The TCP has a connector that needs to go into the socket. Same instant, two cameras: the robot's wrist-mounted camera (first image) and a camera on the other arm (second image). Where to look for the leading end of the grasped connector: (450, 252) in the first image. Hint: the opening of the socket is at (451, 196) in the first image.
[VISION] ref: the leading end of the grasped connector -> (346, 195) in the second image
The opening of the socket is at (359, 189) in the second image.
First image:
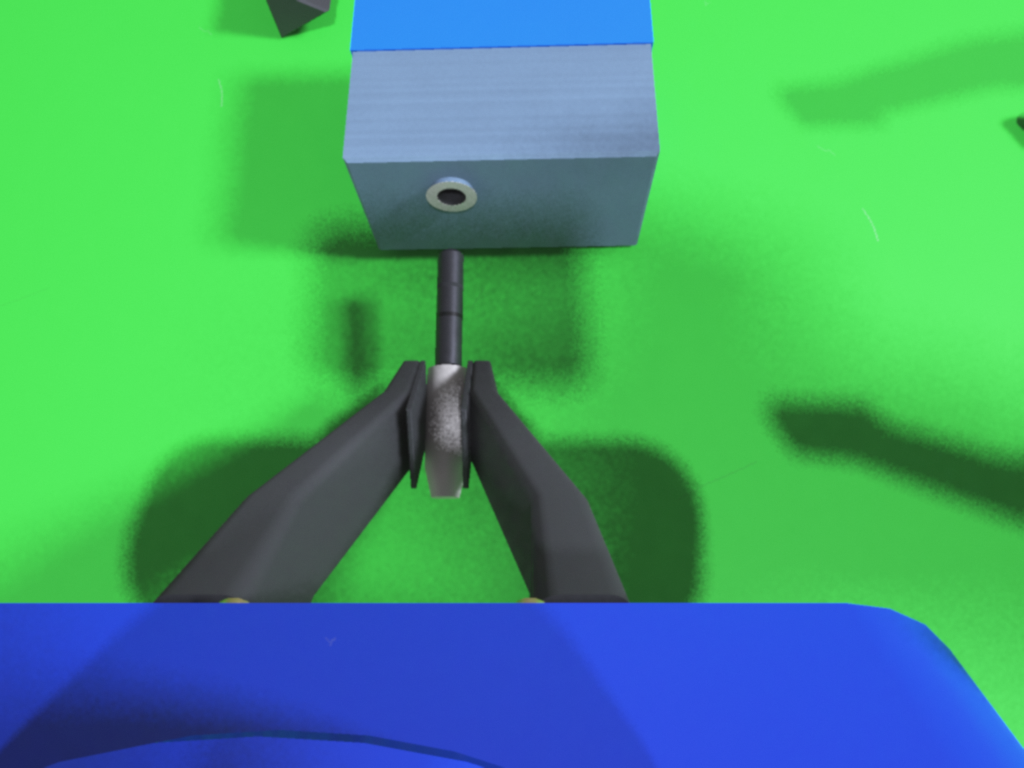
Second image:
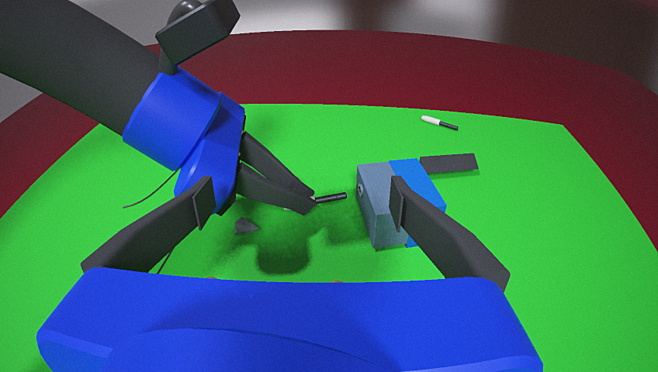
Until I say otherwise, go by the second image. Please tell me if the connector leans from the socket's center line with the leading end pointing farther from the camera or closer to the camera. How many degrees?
closer, 4°
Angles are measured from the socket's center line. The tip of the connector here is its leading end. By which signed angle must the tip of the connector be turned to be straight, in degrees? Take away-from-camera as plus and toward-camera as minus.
+4°
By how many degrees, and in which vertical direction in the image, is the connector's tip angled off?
4° up
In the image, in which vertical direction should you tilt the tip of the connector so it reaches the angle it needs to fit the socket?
Down
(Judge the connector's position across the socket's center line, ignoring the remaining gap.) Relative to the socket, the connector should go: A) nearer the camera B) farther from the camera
A
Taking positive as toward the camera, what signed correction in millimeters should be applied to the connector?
+3.5 mm
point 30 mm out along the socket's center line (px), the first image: (448, 307)
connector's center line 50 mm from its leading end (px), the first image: (446, 455)
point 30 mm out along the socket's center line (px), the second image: (327, 193)
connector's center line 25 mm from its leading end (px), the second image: (320, 200)
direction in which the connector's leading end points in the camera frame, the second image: [0.98, -0.18, 0.04]
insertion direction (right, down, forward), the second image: [0.99, -0.11, 0.10]
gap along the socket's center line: 12.5 mm
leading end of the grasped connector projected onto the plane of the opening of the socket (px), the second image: (359, 193)
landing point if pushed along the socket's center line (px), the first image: (452, 208)
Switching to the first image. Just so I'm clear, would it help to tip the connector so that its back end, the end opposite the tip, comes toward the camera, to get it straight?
Yes
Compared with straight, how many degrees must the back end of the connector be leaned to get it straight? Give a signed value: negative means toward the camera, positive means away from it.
-5°
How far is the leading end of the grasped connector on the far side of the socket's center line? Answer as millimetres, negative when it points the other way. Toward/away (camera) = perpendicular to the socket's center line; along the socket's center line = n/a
+5.0
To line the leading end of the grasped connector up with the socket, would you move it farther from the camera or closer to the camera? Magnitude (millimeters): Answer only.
closer, 5.0 mm
